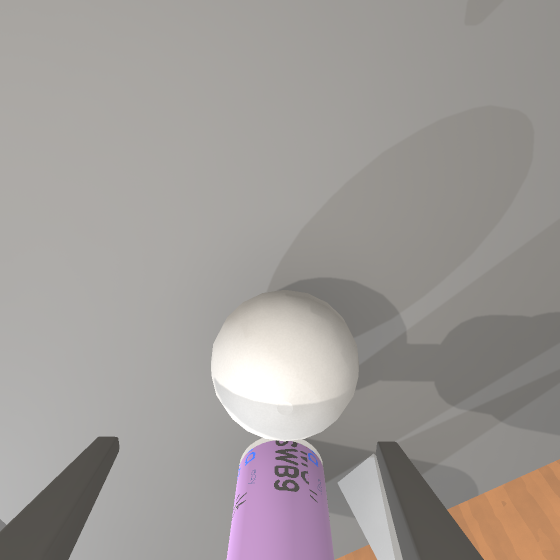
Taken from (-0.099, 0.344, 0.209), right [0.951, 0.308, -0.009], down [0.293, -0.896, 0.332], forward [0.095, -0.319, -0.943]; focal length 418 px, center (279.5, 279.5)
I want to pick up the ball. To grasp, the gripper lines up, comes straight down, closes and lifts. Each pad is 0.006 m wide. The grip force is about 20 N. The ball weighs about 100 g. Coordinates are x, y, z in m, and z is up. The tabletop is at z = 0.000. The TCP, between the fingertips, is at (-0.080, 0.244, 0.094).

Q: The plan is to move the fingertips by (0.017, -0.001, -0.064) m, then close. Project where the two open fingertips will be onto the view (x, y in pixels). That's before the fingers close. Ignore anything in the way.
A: (201, 361) and (380, 365)

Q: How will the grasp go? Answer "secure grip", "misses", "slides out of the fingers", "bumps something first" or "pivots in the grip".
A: secure grip
